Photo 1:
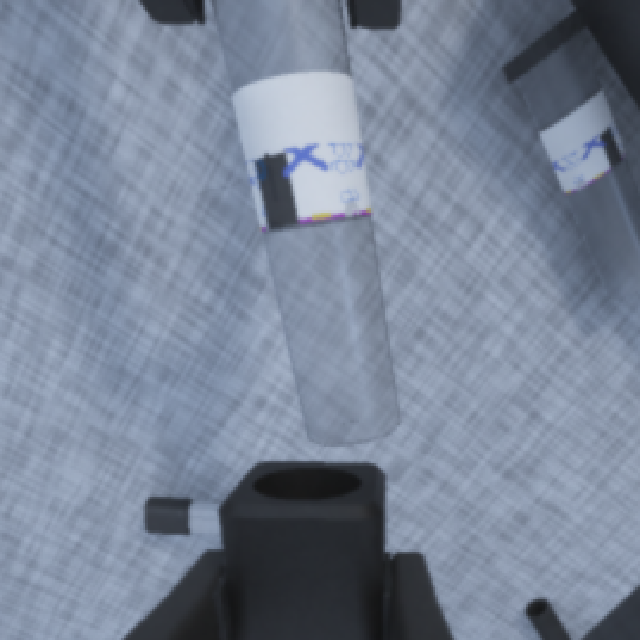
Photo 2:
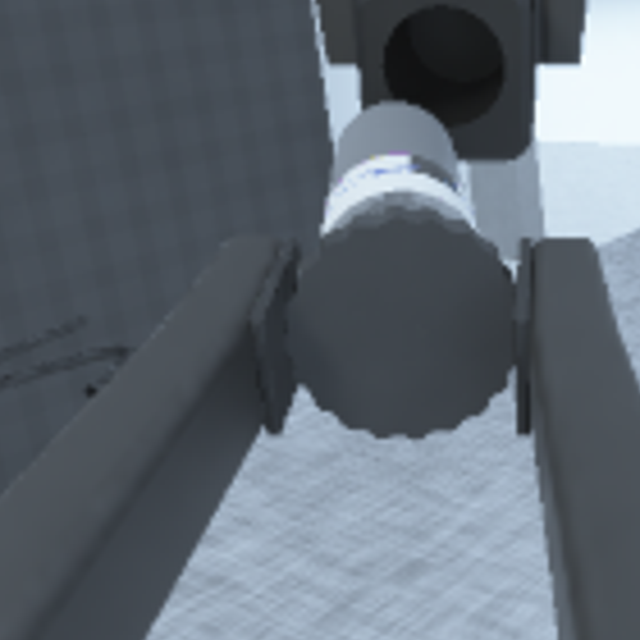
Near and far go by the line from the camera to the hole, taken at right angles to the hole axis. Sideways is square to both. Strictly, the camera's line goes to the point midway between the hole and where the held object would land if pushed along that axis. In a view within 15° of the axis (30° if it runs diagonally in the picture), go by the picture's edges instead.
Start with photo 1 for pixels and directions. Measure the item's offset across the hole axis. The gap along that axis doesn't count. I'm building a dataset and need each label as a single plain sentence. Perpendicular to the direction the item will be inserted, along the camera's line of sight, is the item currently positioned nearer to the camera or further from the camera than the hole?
It is positioned further from the camera.

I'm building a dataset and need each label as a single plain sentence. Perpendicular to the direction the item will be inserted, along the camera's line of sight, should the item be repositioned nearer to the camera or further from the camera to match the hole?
It should be repositioned nearer to the camera.

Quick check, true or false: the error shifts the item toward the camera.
False

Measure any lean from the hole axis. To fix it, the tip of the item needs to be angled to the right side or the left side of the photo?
It needs to be angled to the left side.

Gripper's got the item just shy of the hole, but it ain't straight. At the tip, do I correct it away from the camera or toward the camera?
Toward

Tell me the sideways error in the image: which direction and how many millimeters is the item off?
Right, 10.7 mm

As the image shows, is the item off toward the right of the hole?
Yes

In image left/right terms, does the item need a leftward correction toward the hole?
Yes
